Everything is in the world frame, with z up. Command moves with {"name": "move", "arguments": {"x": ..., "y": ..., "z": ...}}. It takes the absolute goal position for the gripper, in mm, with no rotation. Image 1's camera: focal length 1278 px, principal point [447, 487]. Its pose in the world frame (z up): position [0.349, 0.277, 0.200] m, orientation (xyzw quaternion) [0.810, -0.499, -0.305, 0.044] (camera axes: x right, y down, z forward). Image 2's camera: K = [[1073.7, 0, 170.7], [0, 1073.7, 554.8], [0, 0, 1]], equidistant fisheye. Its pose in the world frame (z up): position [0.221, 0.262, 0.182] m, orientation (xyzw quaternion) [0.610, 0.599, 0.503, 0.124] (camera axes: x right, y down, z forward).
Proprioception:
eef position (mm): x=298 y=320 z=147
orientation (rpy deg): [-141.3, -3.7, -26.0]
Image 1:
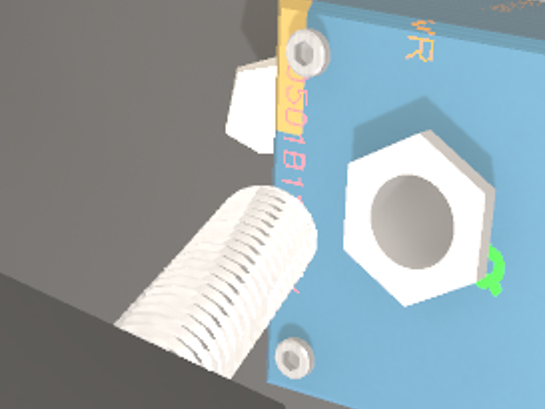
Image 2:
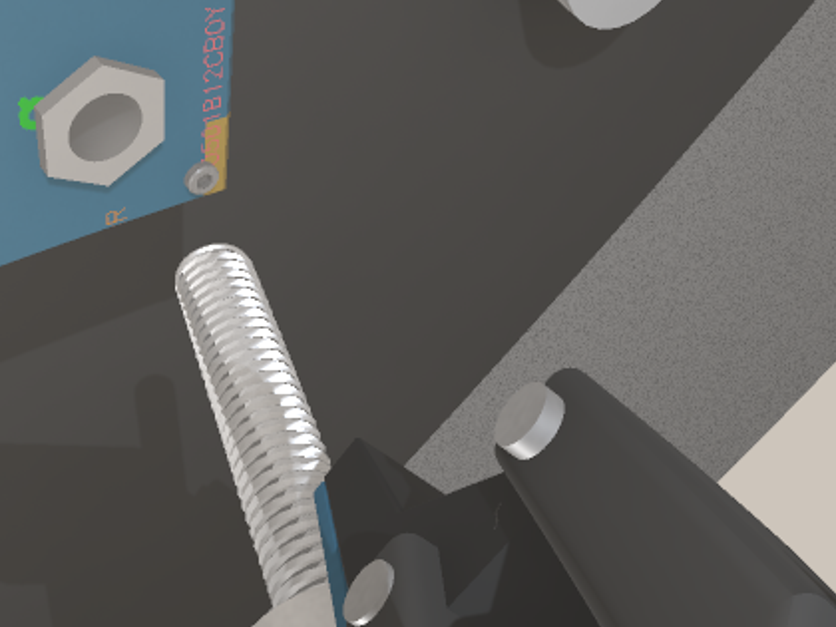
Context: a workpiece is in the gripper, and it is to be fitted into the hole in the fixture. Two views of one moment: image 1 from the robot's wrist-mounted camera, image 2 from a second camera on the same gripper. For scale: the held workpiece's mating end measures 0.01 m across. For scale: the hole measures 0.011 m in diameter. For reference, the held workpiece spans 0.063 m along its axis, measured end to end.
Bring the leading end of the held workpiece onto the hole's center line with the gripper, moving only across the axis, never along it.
{"name": "move", "arguments": {"x": 294, "y": 318, "z": 147}}

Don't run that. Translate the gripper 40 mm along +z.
{"name": "move", "arguments": {"x": 298, "y": 320, "z": 187}}
